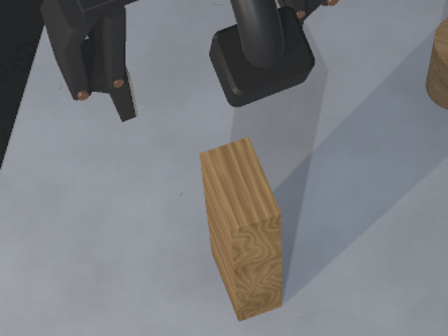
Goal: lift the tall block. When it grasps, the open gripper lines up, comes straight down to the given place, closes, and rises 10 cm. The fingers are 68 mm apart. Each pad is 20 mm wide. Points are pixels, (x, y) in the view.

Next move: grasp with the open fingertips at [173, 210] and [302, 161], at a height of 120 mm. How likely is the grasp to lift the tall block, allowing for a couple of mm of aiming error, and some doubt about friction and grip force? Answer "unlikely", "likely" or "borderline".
borderline
